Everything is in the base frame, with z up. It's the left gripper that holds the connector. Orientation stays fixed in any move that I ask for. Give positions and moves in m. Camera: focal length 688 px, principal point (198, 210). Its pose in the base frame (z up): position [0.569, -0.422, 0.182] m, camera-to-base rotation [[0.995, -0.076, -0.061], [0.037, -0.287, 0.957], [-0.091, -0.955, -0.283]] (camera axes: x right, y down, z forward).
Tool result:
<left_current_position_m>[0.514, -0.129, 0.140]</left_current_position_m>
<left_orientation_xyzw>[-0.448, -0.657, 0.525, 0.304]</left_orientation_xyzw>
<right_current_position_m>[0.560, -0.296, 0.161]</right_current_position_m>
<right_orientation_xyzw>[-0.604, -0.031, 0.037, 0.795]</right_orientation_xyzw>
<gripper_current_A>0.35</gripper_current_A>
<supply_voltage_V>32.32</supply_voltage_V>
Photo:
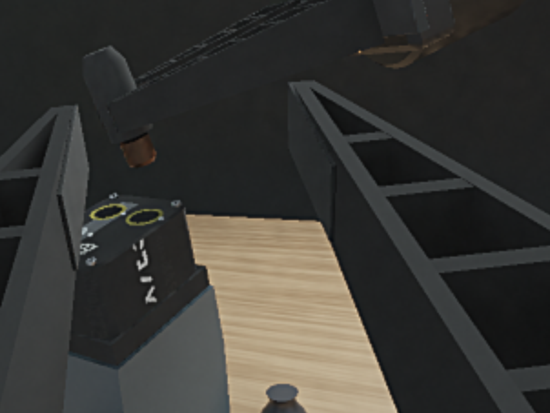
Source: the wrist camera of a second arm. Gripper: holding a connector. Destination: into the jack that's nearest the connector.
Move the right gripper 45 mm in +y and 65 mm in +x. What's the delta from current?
[0.065, 0.045, 0.000]
